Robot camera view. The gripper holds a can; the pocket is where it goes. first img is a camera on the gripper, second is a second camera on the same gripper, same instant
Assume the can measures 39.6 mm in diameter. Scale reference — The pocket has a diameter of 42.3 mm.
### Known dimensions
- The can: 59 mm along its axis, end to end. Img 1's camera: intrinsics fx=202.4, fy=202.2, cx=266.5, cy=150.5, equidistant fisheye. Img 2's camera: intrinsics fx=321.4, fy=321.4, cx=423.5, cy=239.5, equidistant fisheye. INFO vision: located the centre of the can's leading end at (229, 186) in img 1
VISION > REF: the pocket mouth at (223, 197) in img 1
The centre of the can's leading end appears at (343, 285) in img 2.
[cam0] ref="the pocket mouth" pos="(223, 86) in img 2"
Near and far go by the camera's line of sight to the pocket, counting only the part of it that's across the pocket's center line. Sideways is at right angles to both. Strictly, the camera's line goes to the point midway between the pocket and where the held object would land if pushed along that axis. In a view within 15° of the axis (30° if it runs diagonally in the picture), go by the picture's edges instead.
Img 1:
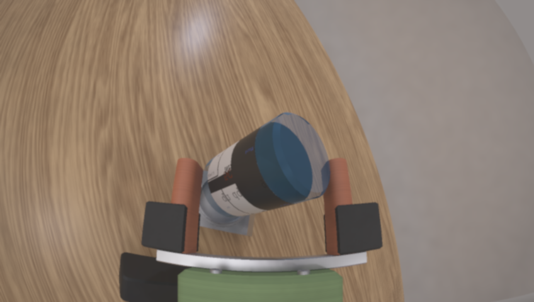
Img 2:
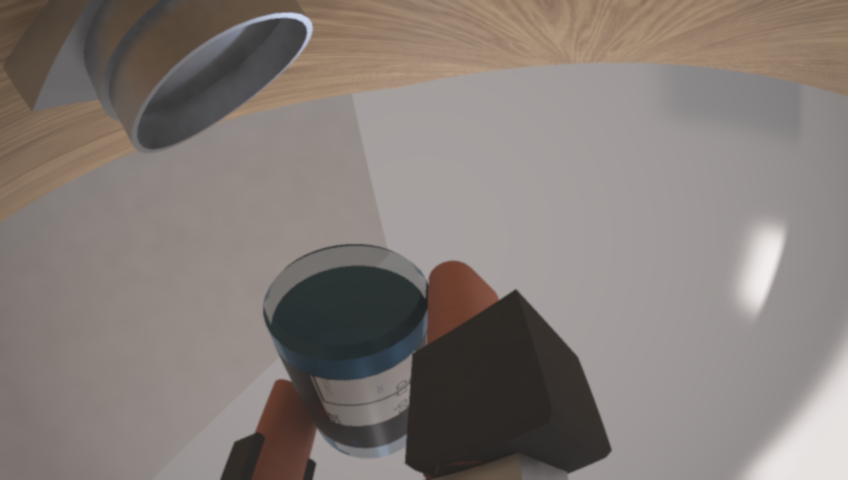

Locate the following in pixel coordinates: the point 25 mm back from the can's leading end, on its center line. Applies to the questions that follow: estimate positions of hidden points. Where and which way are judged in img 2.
(356, 353)

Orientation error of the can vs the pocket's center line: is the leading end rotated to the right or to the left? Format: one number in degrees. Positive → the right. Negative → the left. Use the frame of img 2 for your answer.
24

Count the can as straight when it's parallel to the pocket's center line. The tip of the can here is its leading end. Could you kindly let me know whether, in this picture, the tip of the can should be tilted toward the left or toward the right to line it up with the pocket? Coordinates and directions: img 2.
The tip should be tilted toward the left.

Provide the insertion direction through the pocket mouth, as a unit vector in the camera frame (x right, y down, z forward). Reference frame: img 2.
[-0.51, -0.77, -0.38]

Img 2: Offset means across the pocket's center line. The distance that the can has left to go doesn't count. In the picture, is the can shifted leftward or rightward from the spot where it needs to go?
It's shifted leftward.

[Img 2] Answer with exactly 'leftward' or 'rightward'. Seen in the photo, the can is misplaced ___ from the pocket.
leftward

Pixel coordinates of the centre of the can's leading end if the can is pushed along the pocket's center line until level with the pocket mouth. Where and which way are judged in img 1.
(226, 200)

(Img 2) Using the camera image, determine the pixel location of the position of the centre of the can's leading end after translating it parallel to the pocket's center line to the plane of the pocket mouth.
(208, 97)

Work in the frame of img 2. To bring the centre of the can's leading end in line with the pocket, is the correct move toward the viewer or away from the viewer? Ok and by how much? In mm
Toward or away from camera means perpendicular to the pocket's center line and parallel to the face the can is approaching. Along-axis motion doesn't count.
0.2 mm away

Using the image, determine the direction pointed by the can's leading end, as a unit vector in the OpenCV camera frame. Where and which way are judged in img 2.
[0.02, -0.85, -0.53]

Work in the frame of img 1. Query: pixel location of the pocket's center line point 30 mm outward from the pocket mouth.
(223, 190)

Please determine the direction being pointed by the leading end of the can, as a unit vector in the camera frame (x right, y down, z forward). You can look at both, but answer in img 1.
[-0.69, 0.36, 0.63]

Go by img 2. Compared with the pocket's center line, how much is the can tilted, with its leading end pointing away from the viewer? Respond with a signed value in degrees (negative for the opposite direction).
-22

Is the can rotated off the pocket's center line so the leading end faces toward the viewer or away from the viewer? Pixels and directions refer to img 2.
Toward

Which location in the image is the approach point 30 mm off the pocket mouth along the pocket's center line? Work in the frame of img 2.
(298, 198)
